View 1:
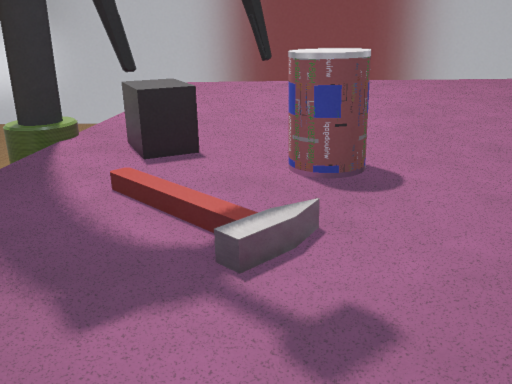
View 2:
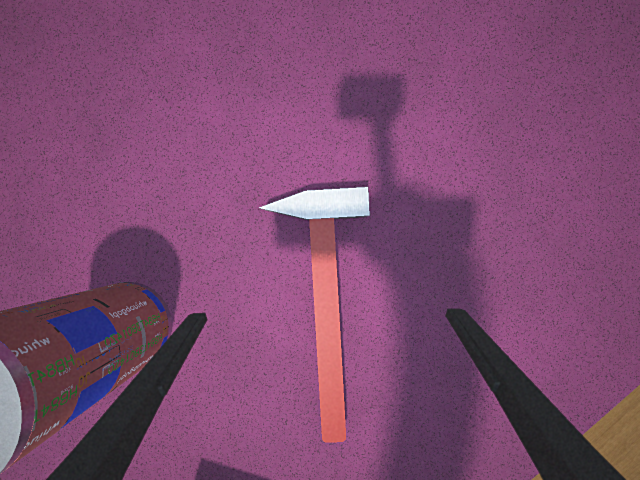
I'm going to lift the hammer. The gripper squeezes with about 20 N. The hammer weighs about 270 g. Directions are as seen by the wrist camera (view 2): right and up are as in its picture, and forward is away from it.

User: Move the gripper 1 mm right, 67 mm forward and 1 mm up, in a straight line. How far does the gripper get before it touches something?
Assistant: All the way

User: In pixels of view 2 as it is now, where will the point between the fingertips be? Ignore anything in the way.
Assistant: (324, 283)

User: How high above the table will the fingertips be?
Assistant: 43 mm

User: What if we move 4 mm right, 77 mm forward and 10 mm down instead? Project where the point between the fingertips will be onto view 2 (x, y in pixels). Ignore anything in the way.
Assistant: (328, 296)

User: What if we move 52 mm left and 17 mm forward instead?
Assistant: (216, 303)

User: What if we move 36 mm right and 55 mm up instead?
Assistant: (412, 182)

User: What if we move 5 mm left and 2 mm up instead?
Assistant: (314, 308)
